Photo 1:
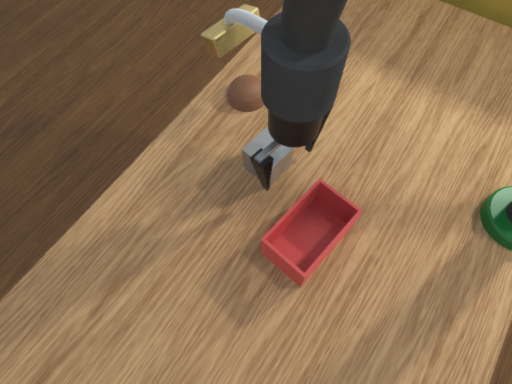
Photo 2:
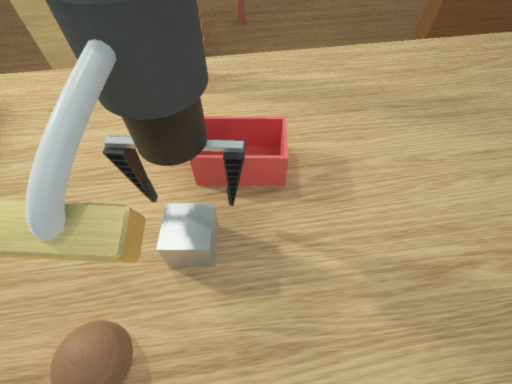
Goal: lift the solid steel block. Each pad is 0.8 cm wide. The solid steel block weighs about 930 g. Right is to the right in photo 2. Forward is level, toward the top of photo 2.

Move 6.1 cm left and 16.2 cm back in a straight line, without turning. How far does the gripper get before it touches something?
About 4.2 cm
